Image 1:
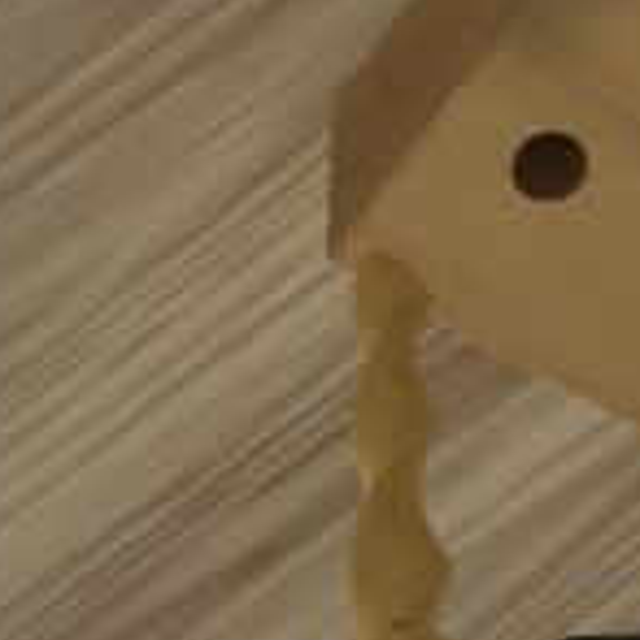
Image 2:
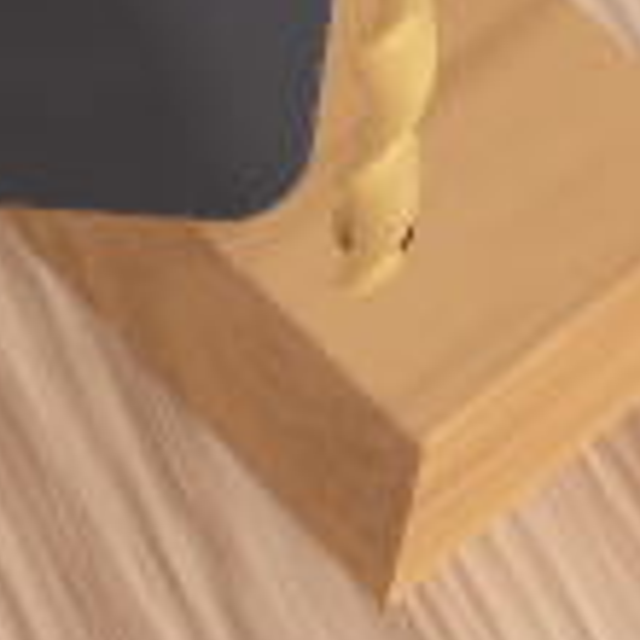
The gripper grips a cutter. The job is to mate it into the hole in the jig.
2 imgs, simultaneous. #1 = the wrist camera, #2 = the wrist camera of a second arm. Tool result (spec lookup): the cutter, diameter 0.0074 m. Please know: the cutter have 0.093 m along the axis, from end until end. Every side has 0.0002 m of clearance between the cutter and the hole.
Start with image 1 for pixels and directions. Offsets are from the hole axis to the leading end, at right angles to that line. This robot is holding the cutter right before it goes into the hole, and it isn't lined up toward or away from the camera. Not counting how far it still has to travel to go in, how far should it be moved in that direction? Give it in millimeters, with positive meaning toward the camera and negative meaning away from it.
-0.8 mm
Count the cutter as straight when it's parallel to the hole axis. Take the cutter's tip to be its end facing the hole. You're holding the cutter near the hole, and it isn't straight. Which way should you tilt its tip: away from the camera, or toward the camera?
toward
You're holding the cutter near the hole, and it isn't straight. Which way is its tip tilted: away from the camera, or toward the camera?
away
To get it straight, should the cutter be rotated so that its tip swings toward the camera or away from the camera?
Toward the camera
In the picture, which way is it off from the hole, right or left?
left
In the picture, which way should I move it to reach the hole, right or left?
right
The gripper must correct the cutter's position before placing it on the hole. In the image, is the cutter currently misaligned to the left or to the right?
To the left
